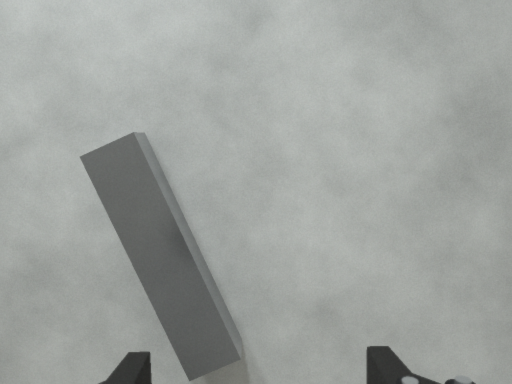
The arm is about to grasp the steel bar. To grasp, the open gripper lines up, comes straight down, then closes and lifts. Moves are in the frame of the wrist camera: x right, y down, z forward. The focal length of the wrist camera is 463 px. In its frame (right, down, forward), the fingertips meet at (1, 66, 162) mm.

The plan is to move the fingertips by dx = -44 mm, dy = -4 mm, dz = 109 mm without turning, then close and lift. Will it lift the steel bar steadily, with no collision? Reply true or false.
false

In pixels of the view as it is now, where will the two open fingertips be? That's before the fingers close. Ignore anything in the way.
(119, 299) and (247, 296)

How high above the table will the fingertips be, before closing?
27 mm
